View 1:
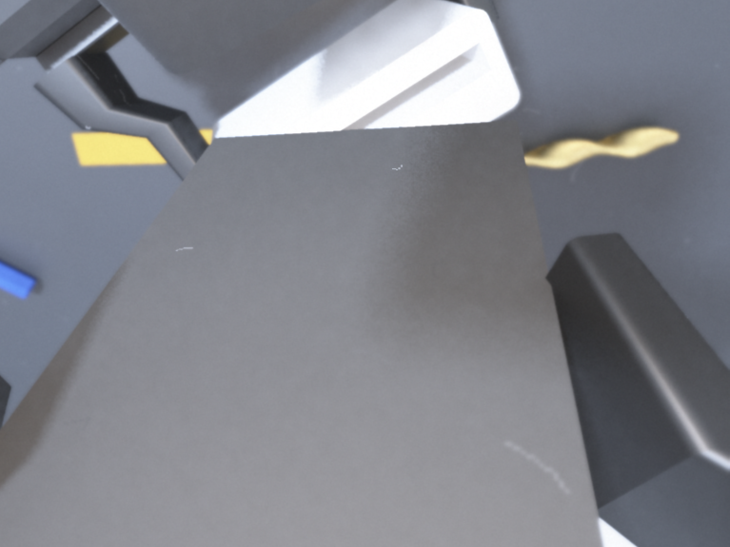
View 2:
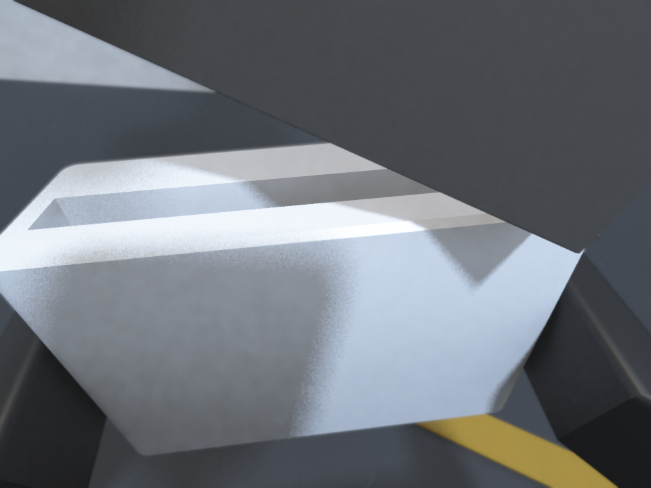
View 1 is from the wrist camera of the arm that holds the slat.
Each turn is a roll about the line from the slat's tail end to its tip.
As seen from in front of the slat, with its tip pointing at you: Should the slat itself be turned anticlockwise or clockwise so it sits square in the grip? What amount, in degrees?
Anticlockwise, 8 deg
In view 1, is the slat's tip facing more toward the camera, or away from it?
Away
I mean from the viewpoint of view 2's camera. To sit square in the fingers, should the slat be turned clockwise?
Yes
